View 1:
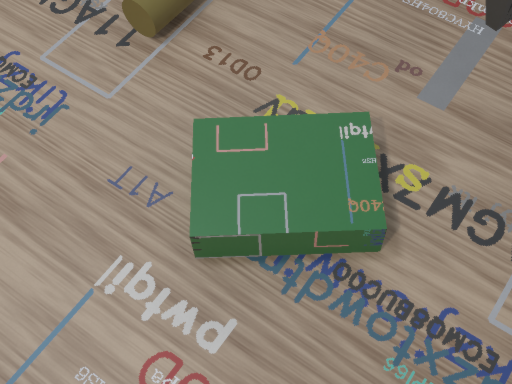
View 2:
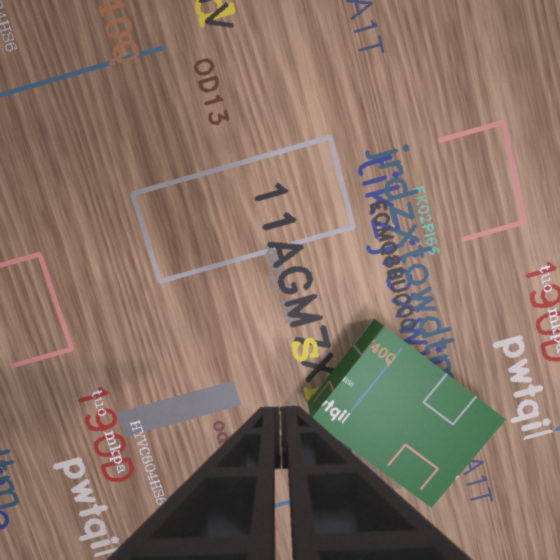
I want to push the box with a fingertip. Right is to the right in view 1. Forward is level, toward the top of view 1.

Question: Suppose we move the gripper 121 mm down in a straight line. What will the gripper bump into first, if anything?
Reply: The table
